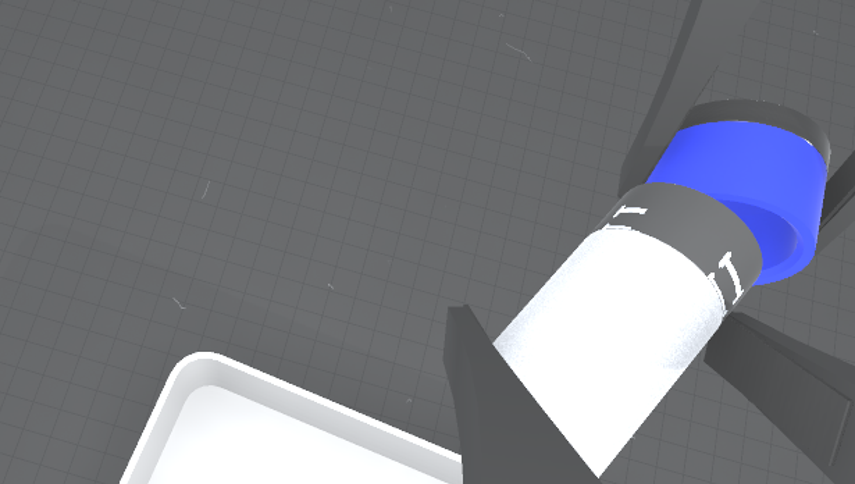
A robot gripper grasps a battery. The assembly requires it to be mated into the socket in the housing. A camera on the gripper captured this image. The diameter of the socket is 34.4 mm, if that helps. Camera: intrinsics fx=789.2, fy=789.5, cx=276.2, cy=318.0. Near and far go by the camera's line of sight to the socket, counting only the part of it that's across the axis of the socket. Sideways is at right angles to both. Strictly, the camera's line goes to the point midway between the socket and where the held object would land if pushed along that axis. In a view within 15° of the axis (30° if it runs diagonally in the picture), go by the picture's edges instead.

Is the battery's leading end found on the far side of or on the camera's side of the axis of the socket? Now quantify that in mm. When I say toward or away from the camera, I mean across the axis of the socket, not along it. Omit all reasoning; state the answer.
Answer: 26.5 mm to the camera's side

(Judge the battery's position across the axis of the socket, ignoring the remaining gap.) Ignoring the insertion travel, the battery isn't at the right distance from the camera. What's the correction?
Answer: Move it farther from the camera.

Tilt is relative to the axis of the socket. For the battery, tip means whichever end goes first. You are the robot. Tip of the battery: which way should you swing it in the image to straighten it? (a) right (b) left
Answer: b

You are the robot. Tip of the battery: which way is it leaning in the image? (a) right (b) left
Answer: a

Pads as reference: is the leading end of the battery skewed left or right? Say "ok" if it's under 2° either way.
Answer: right
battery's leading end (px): (687, 238)
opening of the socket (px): (716, 243)
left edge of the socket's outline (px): (643, 233)
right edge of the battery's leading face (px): (762, 270)
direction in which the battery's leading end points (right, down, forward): [0.68, -0.69, 0.23]
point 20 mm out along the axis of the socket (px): (702, 310)
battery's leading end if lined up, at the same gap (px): (704, 300)
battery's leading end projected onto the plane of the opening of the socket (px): (700, 177)
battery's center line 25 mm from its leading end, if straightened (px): (665, 335)
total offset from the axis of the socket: 27.3 mm
